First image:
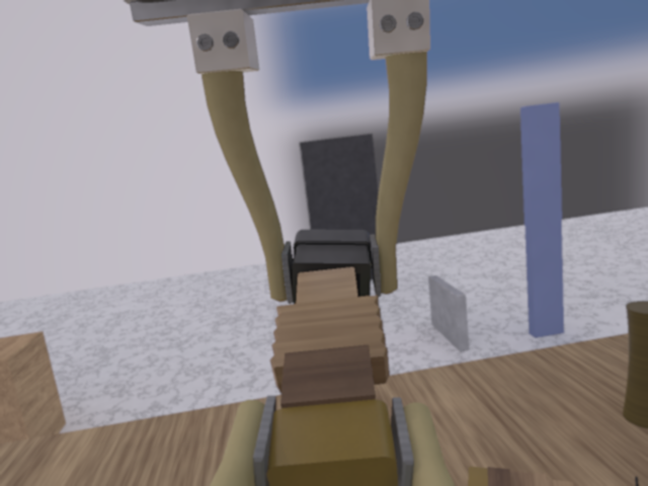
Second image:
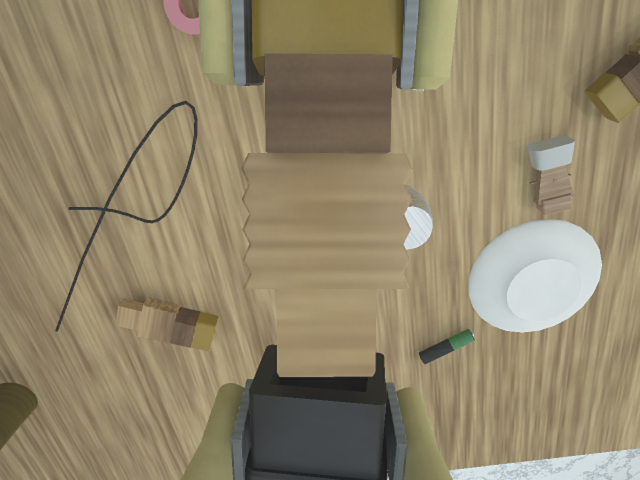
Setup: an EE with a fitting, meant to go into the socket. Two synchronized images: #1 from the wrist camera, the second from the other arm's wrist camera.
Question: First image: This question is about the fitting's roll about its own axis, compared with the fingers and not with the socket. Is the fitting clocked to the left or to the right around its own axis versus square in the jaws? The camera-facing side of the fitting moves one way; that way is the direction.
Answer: left

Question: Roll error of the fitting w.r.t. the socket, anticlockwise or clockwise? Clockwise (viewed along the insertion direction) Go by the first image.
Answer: anticlockwise

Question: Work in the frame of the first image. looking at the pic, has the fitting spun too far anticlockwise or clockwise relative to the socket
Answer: anticlockwise

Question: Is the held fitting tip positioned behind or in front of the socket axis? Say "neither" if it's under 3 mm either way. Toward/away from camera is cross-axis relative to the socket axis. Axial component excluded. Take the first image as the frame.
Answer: in front

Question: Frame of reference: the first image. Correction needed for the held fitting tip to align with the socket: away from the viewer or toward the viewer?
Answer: away

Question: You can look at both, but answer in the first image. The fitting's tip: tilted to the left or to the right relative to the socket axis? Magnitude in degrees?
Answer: left, 2°

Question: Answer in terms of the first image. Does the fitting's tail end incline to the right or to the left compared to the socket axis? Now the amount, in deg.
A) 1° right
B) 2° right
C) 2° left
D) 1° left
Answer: B

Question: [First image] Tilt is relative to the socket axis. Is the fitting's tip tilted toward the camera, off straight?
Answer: Yes.

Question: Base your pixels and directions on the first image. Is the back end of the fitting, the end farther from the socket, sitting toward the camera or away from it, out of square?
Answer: Away from it
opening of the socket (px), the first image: (331, 287)
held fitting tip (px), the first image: (327, 281)
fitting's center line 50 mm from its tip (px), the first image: (331, 402)
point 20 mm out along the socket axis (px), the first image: (330, 315)
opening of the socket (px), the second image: (320, 371)
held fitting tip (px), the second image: (325, 366)
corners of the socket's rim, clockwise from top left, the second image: (279, 353), (368, 360), (367, 392), (269, 384)
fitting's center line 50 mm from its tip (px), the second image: (326, 107)
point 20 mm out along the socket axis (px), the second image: (323, 284)
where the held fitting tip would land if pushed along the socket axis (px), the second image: (325, 383)
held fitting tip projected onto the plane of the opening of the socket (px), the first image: (328, 276)

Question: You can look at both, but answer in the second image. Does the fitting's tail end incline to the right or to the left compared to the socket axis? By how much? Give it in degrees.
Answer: left, 1°

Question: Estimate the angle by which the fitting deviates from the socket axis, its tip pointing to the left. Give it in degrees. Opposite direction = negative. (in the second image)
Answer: -1
